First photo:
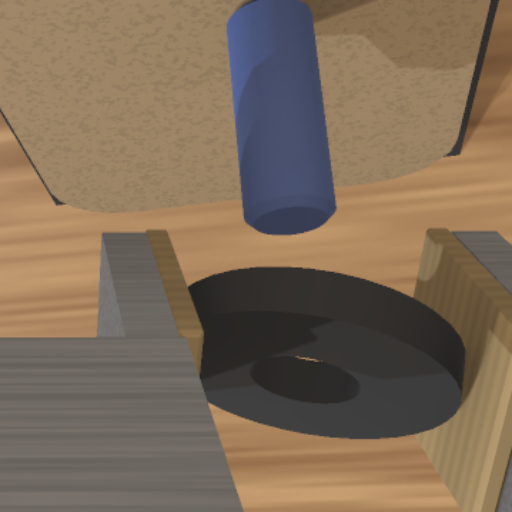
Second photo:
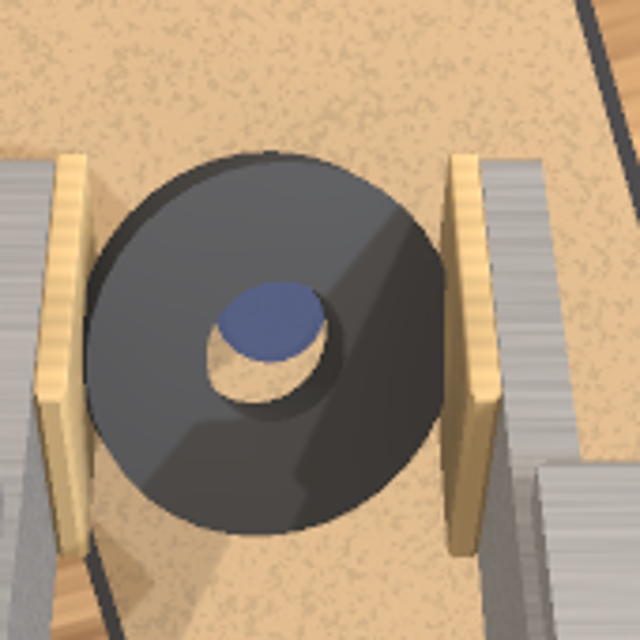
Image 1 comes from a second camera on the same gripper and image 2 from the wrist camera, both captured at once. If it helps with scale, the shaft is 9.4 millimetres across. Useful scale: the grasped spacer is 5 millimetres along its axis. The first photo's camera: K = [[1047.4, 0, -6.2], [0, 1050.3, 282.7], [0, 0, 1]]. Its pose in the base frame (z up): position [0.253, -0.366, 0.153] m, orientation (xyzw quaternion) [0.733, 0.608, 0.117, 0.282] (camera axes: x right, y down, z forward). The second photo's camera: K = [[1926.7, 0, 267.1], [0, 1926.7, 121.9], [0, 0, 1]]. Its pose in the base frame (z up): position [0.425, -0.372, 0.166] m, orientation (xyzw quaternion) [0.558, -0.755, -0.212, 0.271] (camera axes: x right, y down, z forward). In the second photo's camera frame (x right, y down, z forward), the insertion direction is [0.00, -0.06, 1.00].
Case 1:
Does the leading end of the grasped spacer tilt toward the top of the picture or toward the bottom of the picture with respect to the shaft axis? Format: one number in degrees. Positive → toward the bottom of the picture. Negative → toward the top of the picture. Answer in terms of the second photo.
-6
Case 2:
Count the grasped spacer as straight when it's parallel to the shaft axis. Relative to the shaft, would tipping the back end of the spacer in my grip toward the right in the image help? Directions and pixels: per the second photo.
No
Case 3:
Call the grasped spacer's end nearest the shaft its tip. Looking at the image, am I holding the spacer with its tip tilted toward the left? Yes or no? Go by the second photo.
Yes
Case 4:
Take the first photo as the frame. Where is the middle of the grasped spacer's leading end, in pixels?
(311, 337)
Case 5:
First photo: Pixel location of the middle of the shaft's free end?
(290, 221)
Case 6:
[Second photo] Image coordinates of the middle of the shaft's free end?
(269, 308)
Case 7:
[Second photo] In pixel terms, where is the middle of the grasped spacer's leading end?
(259, 334)
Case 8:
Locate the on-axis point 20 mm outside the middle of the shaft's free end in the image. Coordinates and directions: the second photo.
(270, 351)
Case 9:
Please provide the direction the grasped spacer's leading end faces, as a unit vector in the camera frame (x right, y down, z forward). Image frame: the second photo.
[-0.28, -0.16, 0.95]
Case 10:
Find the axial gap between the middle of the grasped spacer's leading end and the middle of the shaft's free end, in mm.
12.7
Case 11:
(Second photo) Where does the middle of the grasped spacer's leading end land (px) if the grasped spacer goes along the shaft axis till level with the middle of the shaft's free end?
(259, 308)
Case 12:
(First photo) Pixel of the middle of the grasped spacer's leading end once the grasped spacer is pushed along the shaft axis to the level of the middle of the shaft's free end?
(298, 221)
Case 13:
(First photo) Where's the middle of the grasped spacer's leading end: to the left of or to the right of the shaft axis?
right
